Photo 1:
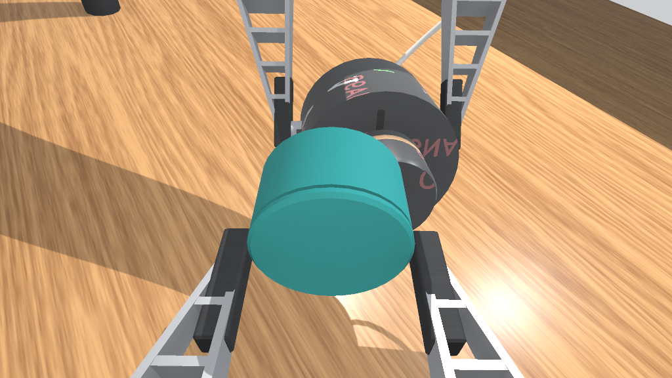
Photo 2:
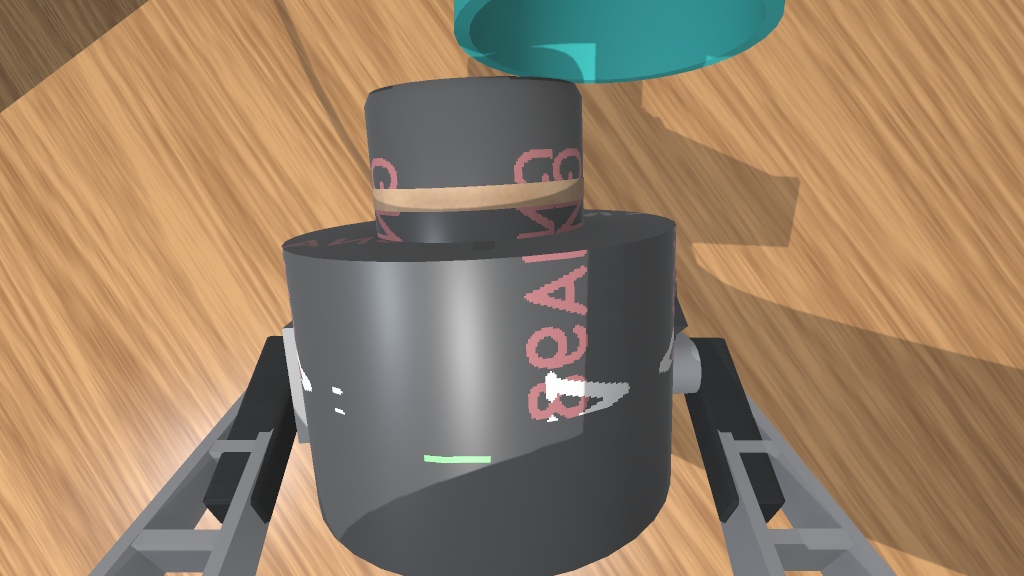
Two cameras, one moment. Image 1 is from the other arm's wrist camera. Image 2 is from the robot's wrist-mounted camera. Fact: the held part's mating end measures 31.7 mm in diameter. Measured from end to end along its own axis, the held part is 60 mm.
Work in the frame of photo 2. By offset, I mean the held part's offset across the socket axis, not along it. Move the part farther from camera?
No
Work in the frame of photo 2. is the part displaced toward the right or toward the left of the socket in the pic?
toward the left
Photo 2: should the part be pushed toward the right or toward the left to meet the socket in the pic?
toward the right
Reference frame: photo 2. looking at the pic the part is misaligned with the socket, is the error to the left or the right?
to the left
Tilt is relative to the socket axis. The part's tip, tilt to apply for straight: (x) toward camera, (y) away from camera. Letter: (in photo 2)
y
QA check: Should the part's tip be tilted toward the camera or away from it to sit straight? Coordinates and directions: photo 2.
The tip should be tilted 9° away from the camera.
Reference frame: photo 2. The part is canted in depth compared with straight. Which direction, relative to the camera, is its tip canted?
Toward the camera
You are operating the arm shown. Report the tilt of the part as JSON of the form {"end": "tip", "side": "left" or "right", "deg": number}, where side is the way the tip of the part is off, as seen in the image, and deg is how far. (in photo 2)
{"end": "tip", "side": "left", "deg": 3}
